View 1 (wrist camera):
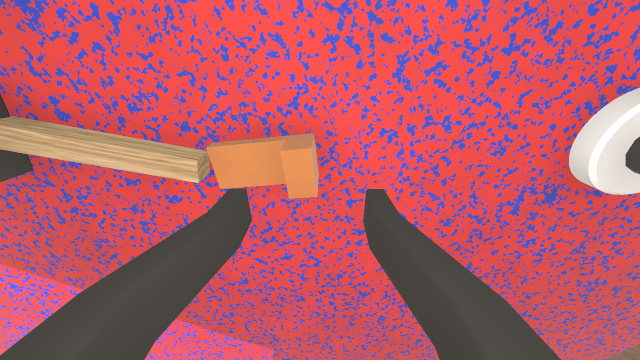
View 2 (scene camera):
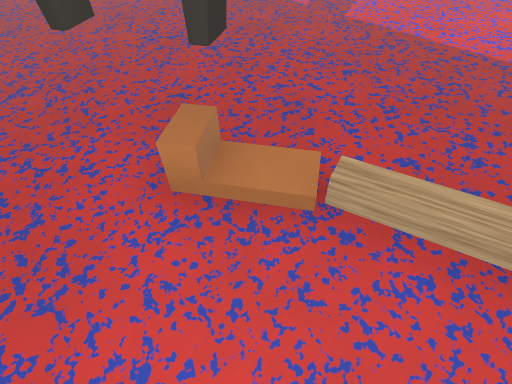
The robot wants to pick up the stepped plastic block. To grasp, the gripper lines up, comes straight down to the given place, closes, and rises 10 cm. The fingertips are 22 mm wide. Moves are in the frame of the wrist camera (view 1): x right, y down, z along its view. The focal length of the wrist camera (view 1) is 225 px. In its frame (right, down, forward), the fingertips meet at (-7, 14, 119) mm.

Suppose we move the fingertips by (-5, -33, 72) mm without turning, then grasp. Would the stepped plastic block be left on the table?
No

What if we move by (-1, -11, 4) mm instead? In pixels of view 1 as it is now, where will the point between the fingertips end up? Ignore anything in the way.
(304, 186)

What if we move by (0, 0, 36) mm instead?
(309, 200)

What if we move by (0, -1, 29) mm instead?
(309, 200)

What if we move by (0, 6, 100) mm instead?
(312, 200)
